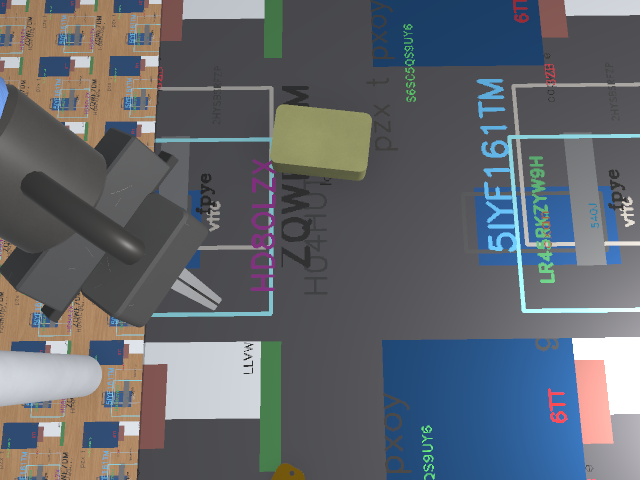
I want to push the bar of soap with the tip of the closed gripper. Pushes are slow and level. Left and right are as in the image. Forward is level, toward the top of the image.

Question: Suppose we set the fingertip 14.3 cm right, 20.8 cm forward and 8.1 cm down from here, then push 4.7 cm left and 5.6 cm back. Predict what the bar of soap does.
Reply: It slides, and turns clockwise by about 20° (seen from above).
